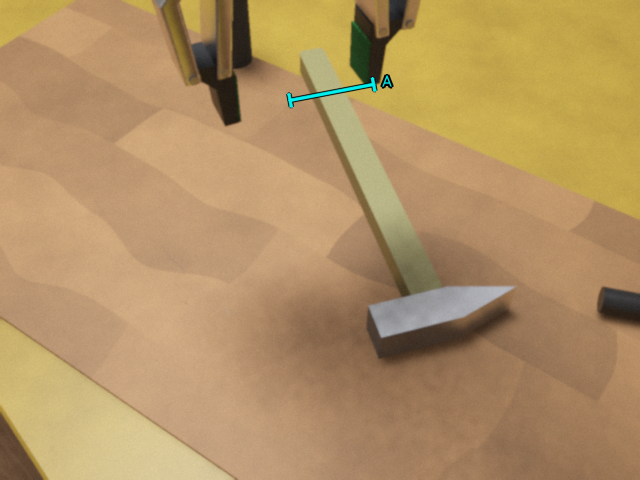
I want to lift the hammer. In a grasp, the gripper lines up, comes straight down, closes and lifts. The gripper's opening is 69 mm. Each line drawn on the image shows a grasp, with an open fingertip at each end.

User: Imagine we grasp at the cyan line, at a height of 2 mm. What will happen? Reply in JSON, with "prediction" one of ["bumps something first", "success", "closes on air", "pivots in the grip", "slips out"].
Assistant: {"prediction": "pivots in the grip"}
